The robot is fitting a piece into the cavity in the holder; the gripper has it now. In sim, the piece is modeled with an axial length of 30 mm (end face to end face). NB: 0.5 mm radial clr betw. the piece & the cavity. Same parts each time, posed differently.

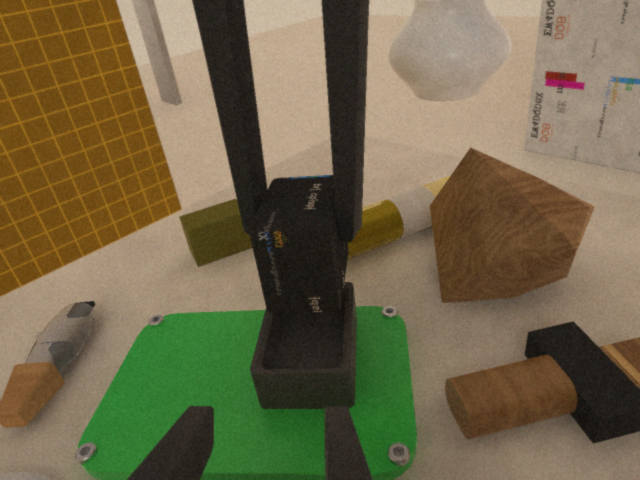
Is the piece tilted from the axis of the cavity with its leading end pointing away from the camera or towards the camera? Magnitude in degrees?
towards, 1°

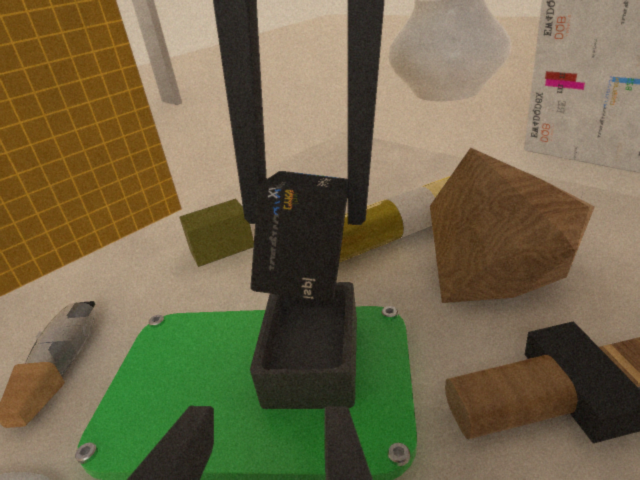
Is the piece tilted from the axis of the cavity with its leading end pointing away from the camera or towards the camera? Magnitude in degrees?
towards, 16°

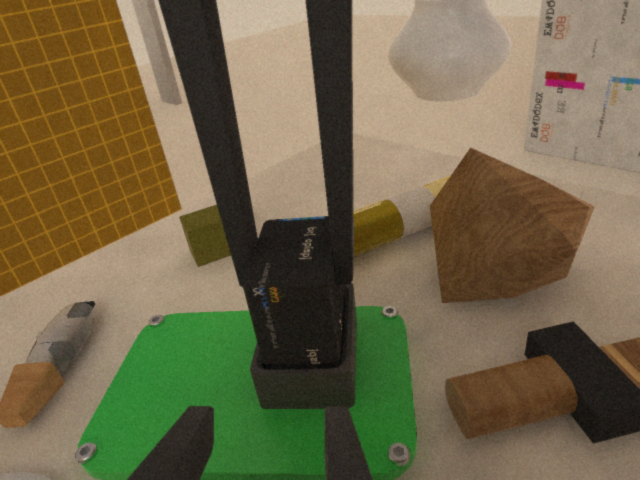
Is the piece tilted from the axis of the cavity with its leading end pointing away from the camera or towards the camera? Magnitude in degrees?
0°

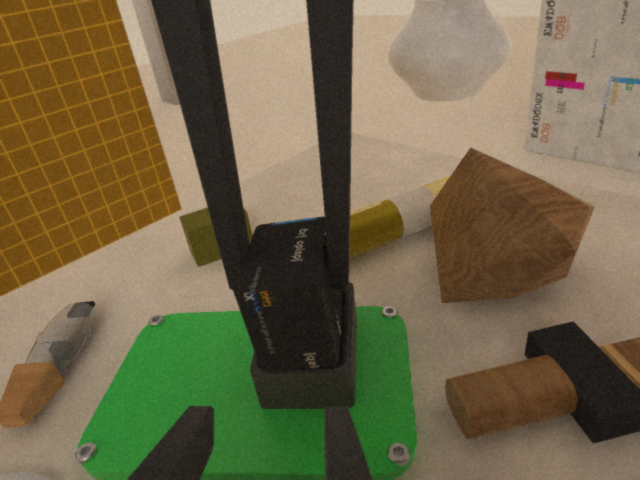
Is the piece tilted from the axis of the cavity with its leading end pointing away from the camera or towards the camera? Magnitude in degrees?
towards, 2°

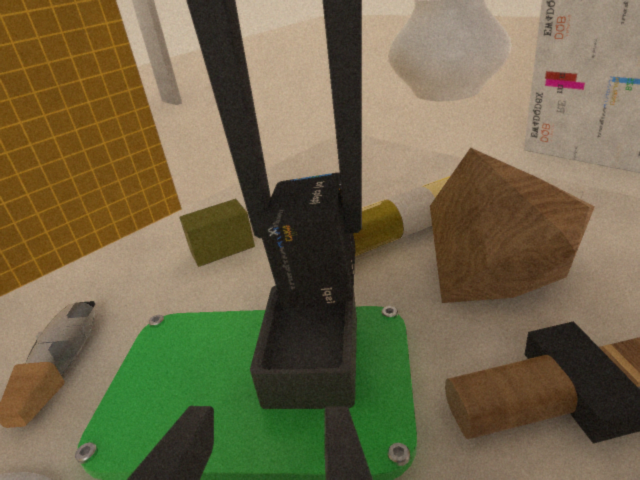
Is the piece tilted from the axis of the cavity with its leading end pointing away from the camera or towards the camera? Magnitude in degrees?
towards, 4°

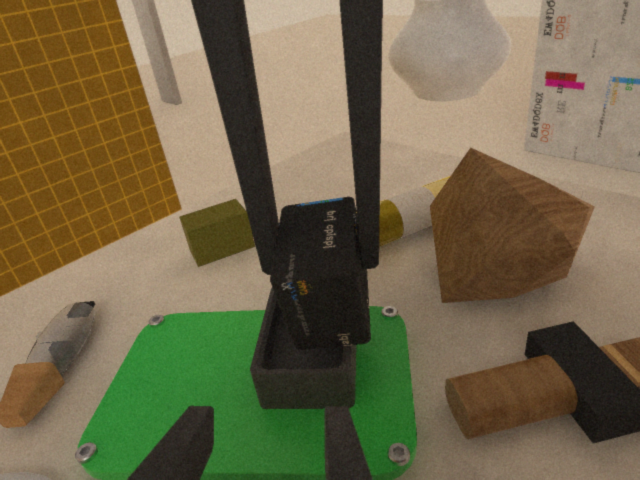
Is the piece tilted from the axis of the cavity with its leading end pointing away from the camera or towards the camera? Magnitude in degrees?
away, 6°

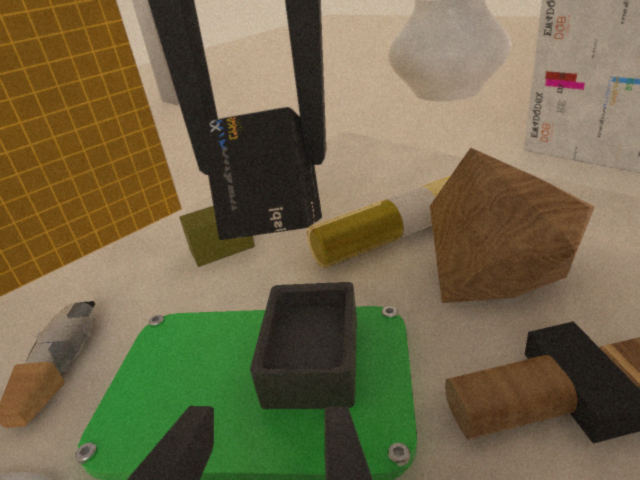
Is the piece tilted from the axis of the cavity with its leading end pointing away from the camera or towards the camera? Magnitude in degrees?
towards, 27°
